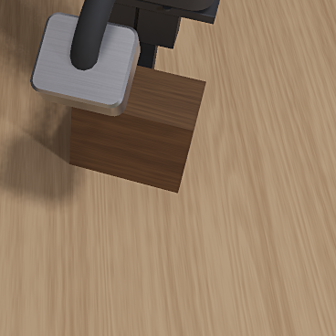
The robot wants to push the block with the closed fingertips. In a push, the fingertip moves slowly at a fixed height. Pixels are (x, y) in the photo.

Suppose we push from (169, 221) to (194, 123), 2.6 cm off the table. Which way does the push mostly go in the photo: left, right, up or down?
up

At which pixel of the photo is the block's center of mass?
(135, 124)

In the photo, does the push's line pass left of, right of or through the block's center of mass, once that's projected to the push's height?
Right of it

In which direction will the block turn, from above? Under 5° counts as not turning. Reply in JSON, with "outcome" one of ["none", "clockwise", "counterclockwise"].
{"outcome": "counterclockwise"}
